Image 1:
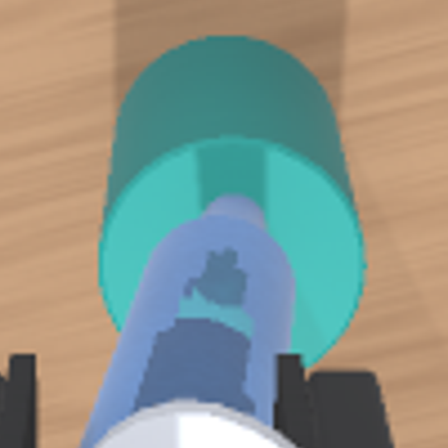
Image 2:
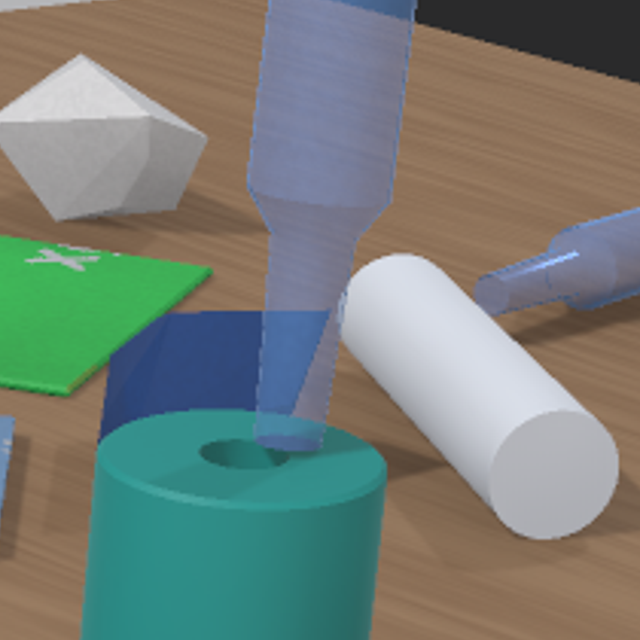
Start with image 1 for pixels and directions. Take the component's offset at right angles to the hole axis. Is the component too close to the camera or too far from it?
Too close

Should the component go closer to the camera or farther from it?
Farther

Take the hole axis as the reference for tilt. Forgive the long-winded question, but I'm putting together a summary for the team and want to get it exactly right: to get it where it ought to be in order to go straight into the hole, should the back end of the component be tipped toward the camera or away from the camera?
Away

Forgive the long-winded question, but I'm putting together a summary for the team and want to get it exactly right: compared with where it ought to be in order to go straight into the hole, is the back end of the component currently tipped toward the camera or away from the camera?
Toward

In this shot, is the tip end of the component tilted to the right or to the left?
It's tilted to the right.

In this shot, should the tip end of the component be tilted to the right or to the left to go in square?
It should be tilted to the left.
